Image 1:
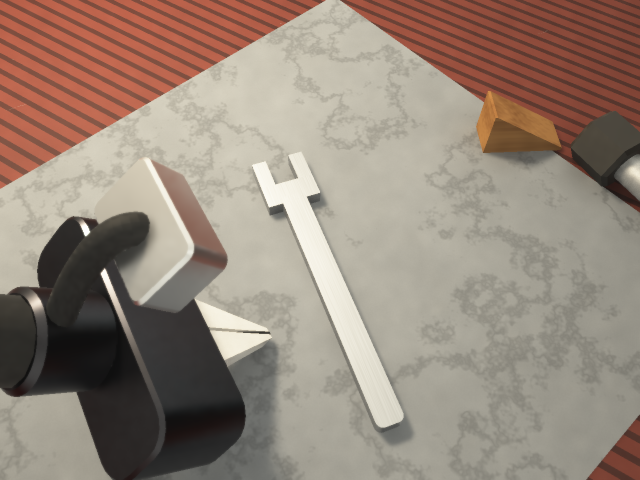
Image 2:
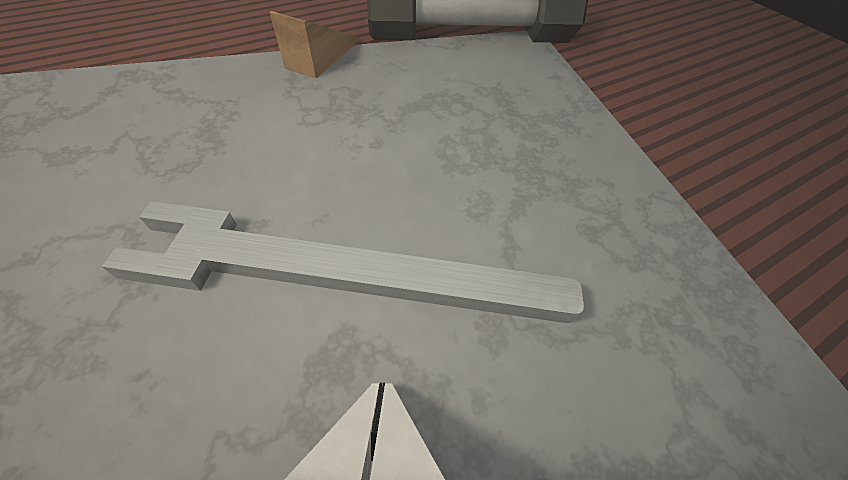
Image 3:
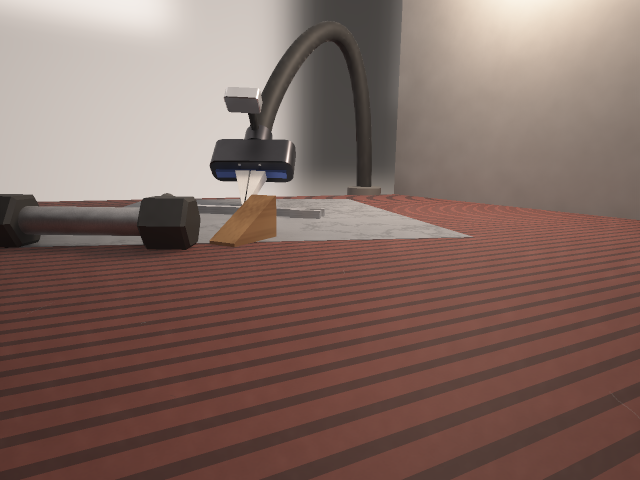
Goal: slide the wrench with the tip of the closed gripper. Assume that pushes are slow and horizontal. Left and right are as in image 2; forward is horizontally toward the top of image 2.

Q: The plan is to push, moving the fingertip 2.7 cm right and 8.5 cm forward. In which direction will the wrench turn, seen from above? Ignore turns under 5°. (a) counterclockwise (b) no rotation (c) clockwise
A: a
